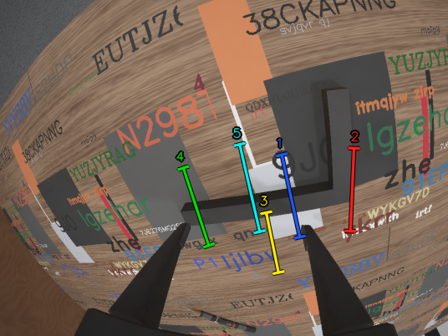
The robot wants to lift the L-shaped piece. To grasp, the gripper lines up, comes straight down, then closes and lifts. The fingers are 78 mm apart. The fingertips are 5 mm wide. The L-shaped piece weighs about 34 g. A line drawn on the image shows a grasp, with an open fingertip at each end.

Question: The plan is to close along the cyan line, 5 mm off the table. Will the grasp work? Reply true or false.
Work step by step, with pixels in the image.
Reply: Open fingertips: [239, 144] and [259, 231]
Way in: clear.
The fingers overlap it by 8 mm from their tips.
Width at the pads: 14 mm
Once gripped, the pads press on it about 5° from head-on.
Weight: about 34 g
Center of mass: [289, 183], 33 mm horizontally from the middle of where it's gripped
The pads can hold that.
Answer: true
